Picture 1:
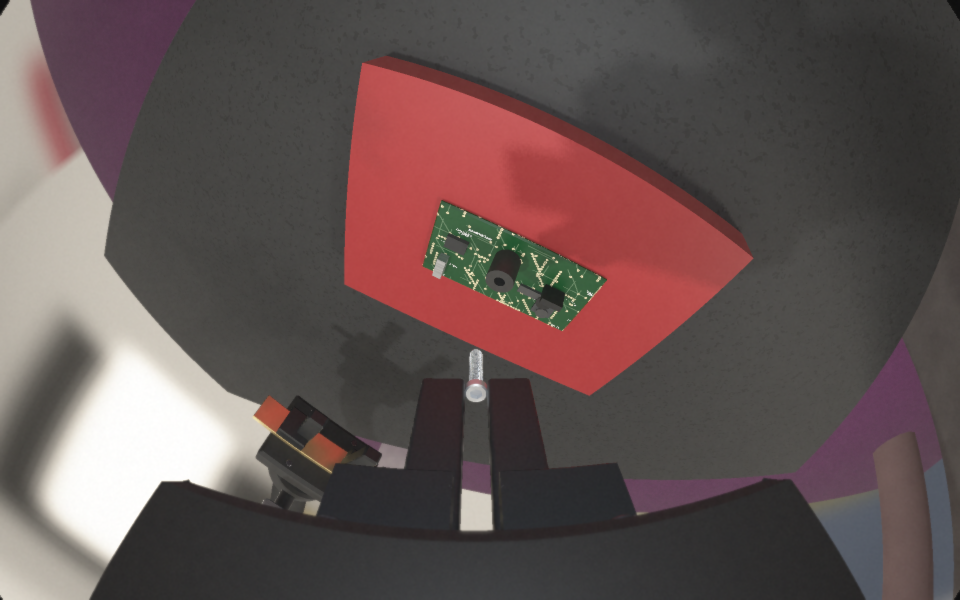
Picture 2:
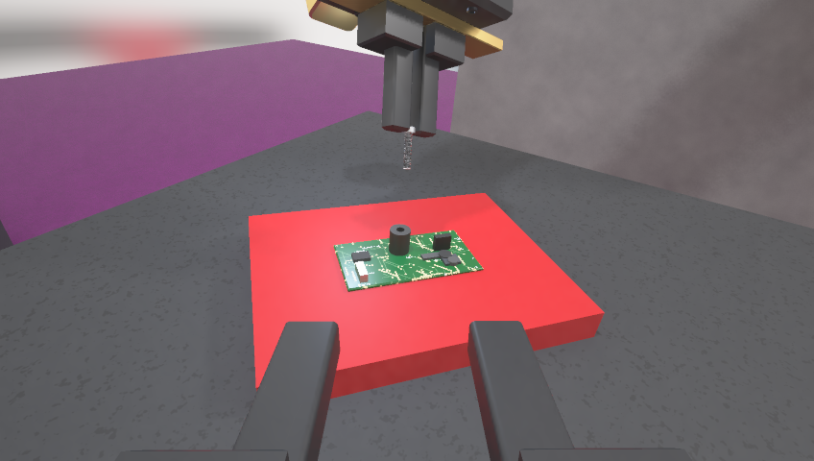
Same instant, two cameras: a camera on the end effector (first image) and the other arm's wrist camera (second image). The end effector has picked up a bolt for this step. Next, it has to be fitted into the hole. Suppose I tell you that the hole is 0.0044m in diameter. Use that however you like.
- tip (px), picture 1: [476, 354]
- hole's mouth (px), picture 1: [499, 281]
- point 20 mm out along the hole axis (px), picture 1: [484, 320]
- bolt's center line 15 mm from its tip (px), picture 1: [476, 382]
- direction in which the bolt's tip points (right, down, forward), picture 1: [-0.01, -0.40, 0.92]
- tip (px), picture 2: [406, 169]
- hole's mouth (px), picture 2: [400, 229]
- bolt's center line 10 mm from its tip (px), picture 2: [407, 148]
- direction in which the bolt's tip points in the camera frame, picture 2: [-0.04, 1.00, 0.06]
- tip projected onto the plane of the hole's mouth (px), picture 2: [402, 228]
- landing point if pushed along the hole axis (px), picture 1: [503, 282]

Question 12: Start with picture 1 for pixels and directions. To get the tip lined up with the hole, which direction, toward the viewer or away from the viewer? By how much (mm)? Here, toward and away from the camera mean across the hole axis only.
1 mm away

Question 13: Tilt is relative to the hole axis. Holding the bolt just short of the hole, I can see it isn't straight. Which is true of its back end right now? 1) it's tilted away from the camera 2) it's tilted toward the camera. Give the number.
2

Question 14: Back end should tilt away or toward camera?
away

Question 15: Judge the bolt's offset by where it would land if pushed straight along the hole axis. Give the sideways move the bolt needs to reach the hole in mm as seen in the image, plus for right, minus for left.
-1 mm

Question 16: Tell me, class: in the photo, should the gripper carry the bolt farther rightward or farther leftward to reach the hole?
It should carry it farther leftward.

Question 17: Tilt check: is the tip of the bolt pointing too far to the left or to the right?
left

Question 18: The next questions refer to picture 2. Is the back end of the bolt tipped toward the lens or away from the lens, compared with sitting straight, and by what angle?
Away from the lens, 29°
